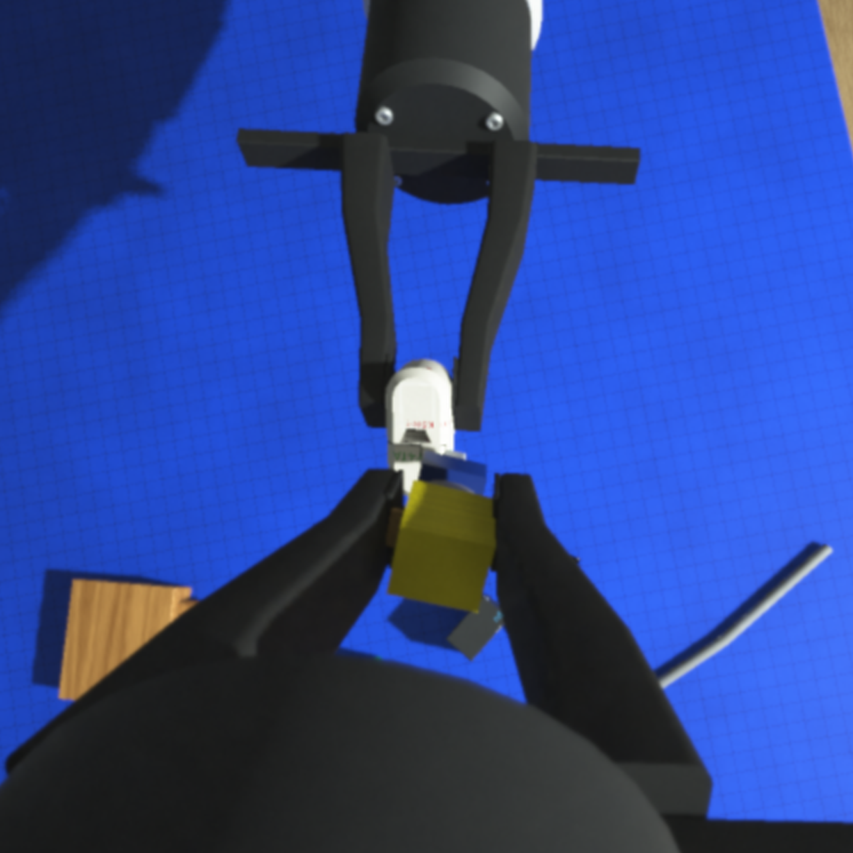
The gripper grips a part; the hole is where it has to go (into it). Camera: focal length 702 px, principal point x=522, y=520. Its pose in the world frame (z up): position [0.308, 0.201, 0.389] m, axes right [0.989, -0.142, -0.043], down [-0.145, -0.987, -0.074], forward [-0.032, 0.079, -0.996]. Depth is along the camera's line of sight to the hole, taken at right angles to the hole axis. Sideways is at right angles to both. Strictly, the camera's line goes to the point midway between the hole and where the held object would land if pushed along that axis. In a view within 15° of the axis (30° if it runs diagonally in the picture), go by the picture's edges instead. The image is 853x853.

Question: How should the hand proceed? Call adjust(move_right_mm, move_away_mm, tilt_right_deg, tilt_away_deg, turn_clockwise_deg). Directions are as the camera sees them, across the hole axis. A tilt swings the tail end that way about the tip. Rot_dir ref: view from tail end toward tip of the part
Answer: adjust(-11.5, 0.1, -2, 1, -12)
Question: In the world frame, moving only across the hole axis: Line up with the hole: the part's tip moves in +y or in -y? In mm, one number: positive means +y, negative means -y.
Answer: 5.2
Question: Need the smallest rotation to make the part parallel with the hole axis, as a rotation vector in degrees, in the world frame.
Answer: [-1, -2, -1]
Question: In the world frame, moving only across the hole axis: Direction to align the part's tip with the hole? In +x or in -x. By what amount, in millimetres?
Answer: -x, 10.0 mm
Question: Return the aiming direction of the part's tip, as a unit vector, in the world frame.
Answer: [-0.03, 0.46, -0.89]
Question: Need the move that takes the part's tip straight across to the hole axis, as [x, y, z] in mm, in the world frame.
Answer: [-10.0, 5.2, 2.5]
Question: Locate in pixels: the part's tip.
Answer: x=454, y=457
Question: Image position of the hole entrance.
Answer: x=415, y=435
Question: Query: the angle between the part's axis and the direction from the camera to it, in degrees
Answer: 17 degrees
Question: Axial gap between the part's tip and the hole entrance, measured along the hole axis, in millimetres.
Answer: 6.1 mm
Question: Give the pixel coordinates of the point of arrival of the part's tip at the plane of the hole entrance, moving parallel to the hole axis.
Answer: x=455, y=450
